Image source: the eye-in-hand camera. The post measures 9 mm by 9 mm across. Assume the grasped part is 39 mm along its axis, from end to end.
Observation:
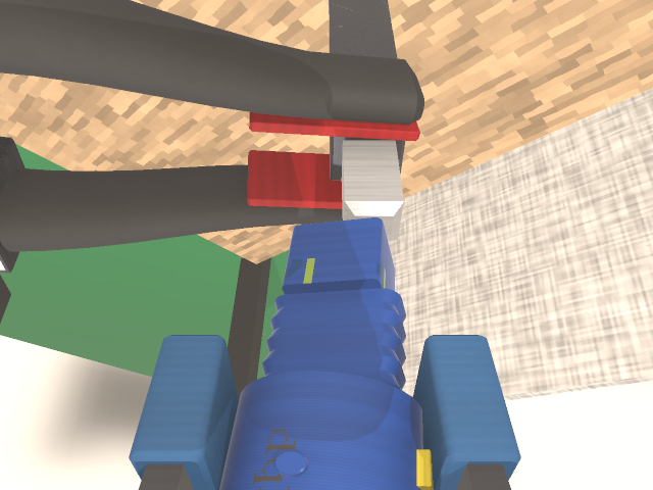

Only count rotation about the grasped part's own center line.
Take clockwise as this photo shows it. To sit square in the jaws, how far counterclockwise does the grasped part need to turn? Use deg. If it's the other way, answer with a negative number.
-14.6

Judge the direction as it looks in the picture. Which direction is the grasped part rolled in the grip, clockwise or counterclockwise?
Counterclockwise
